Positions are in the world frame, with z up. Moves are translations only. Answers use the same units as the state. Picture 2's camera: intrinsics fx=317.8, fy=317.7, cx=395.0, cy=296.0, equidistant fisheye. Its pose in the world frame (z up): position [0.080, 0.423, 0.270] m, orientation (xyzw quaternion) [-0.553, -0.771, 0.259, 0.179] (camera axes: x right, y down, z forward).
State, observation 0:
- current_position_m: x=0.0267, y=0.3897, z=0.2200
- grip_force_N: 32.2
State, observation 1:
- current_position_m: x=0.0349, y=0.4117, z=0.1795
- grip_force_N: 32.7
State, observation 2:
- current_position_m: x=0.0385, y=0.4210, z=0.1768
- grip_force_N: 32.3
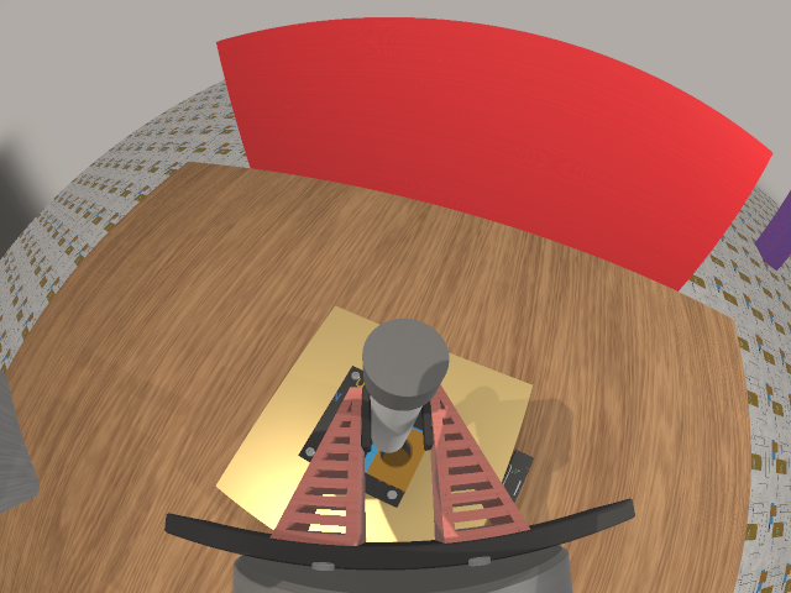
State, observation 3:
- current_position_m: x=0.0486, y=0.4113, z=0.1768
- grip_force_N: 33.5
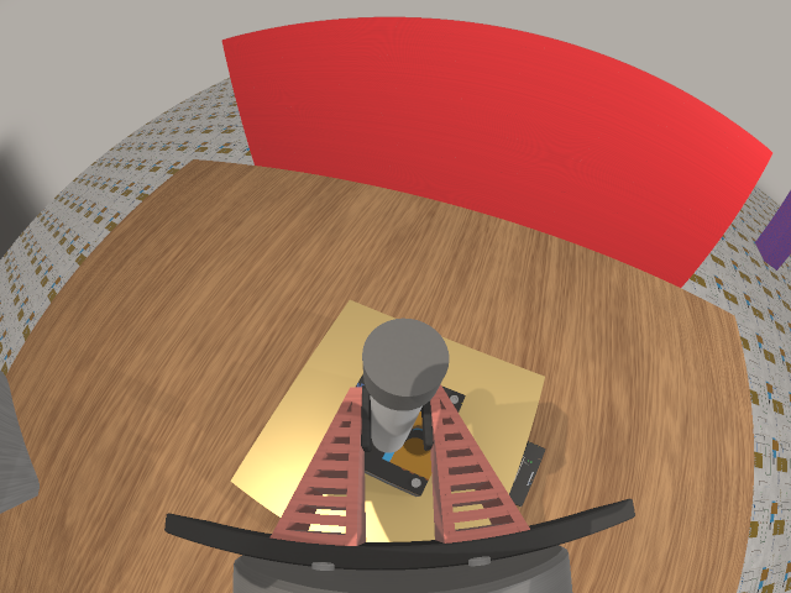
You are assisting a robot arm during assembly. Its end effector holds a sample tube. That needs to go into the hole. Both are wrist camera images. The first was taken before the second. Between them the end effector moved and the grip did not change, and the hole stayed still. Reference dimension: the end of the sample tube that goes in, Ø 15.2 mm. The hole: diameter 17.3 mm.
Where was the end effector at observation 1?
x=0.0349, y=0.4117, z=0.1795
